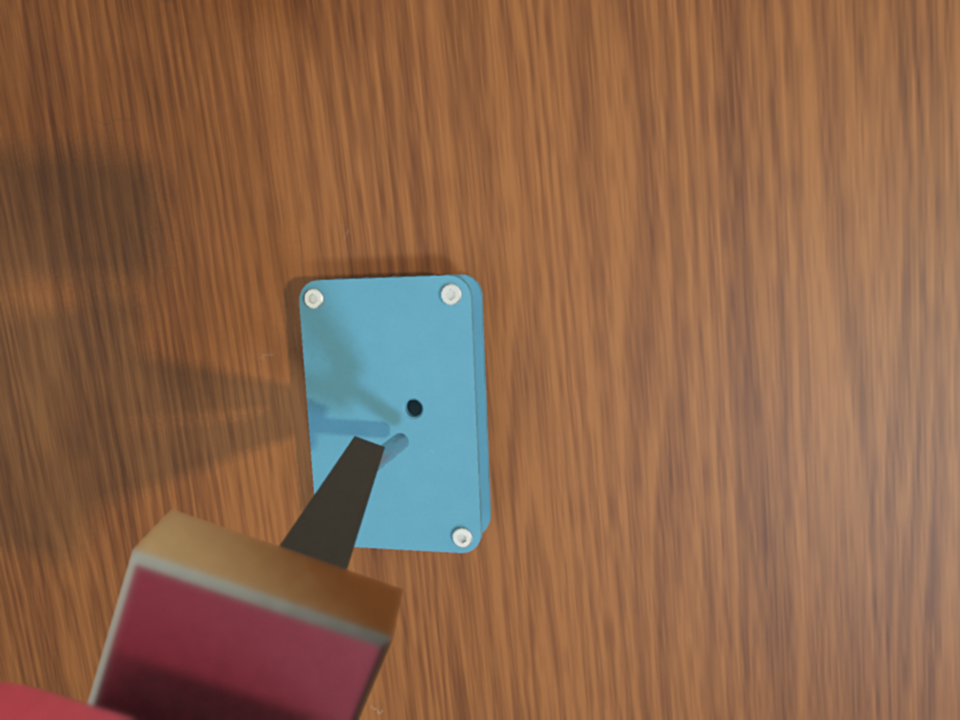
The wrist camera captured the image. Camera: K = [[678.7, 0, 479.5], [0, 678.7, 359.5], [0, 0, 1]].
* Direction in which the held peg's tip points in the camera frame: [0.23, -0.15, 0.96]

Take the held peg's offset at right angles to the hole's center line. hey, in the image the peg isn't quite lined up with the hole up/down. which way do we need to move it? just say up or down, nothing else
up

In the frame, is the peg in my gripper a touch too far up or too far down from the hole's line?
down
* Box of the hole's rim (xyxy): [404, 399, 421, 417]
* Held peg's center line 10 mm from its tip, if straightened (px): (388,451)
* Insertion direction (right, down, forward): [0.22, -0.15, 0.97]
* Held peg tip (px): (400,441)
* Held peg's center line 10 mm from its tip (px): (388,451)
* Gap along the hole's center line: 11.3 mm
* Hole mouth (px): (412,408)
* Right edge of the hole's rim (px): (421,409)
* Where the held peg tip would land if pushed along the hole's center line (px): (412,431)
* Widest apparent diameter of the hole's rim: 18 px
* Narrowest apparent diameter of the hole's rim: 17 px
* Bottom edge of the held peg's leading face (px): (400,450)
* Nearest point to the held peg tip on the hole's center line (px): (400,417)

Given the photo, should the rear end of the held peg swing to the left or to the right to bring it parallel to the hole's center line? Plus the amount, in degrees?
Right, 1 degree
